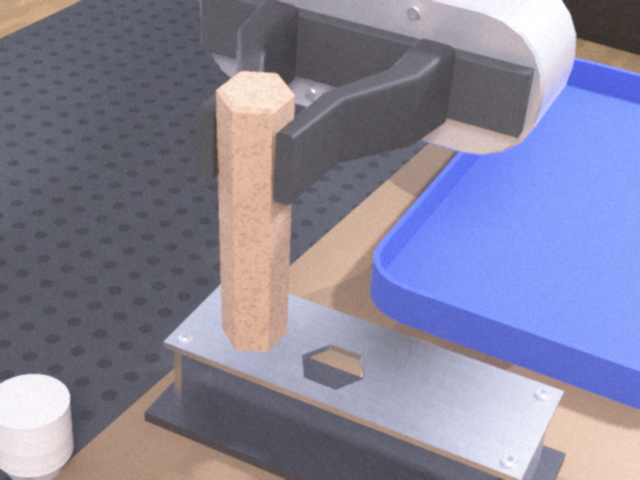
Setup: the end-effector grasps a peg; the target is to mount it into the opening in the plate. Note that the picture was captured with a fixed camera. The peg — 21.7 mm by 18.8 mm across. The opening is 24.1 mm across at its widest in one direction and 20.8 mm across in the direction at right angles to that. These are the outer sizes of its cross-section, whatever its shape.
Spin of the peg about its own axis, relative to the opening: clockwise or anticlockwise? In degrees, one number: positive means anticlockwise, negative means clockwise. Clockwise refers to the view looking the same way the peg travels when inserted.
24
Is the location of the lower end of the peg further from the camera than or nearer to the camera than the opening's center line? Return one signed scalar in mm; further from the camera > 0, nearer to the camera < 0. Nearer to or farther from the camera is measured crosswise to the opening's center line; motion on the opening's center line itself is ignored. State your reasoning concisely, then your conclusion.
Leading end at [254, 332], opening at [333, 366]
Gap along the axis ≈ 16.6 mm
Pushed straight in, it lands at [252, 370]
Its miss has a component of 9.4 px nearer to the camera
Scale that way ≈ 1.92 px/mm
Offset = 9.4 / 1.92 = 4.9 mm
Answer: -4.9
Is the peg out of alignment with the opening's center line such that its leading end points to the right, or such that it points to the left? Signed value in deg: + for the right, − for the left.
1
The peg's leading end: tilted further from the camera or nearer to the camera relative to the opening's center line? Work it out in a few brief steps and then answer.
If it were straight, the peg would be seen about 51° from end-on
It's seen about 43° from end-on
Its back end leans 51 - 43 = 8° nearer to the camera, so its leading end points further from the camera
Answer: further
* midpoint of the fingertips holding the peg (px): [243, 157]
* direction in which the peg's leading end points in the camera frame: [-0.04, 0.73, 0.68]
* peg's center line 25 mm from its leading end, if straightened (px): [257, 271]
